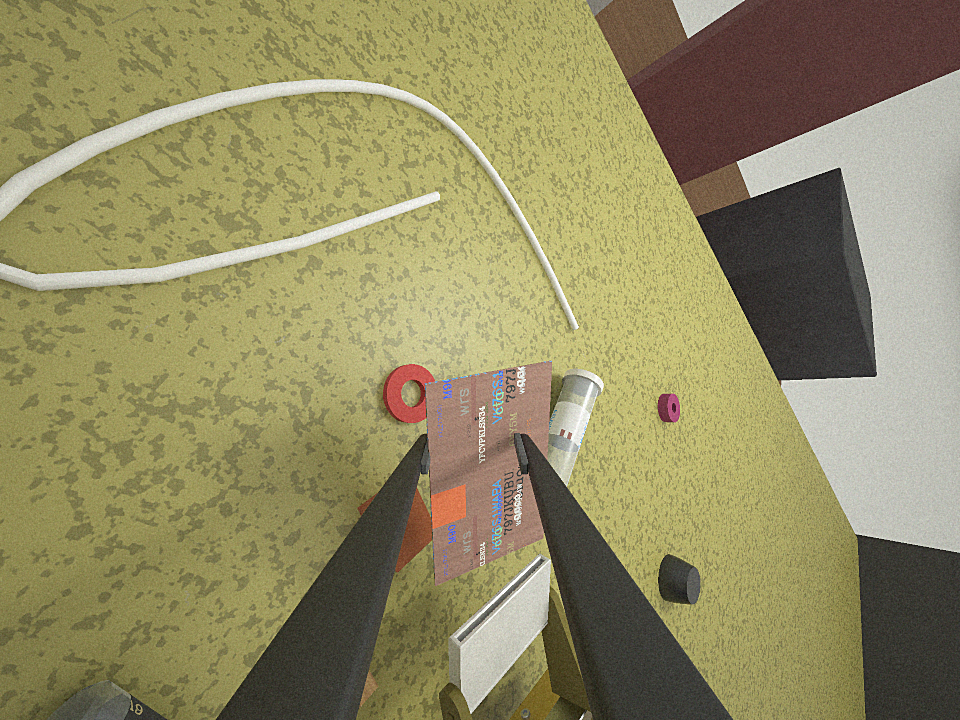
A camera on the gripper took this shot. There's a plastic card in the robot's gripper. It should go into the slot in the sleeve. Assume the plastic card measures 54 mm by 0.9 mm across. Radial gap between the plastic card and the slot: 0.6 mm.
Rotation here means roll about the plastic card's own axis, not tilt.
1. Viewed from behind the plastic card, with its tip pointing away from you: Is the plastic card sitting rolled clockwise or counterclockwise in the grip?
counterclockwise

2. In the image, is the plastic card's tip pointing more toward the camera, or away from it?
away

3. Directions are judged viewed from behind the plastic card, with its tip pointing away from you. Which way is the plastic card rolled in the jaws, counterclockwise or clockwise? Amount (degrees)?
28° counterclockwise

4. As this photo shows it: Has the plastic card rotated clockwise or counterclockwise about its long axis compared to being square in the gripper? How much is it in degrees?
28° counterclockwise
